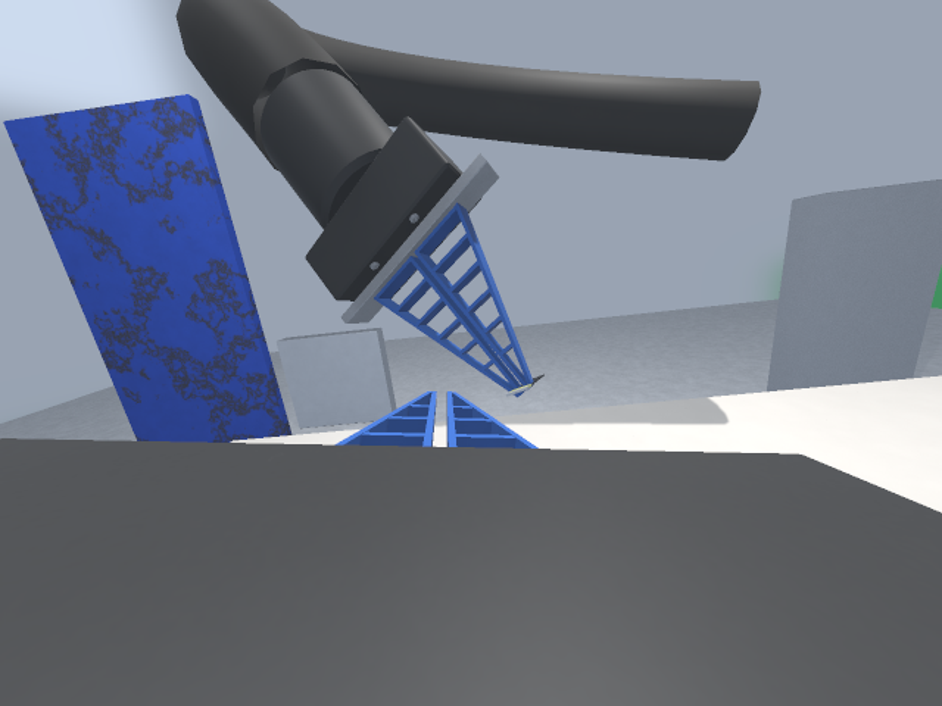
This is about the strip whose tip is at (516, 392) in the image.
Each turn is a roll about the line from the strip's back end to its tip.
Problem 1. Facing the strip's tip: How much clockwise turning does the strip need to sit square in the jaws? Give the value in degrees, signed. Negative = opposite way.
-17

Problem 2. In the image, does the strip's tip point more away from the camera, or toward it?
Toward
